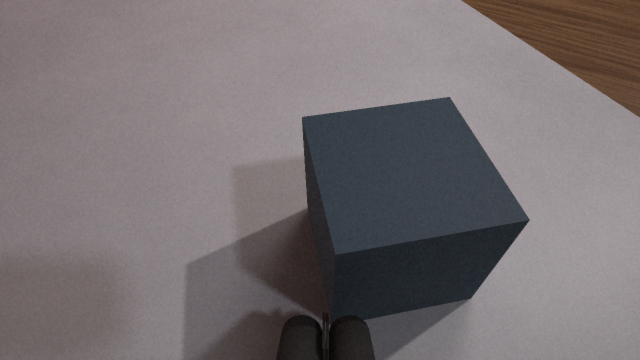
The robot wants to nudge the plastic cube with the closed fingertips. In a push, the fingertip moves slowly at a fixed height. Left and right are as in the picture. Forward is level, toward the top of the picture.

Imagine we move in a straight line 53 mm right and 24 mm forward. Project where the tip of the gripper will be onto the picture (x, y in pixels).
(500, 263)

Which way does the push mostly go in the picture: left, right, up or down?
right

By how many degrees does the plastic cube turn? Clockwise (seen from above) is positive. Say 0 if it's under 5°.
-10

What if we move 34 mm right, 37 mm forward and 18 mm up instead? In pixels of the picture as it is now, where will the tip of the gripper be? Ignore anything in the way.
(441, 194)
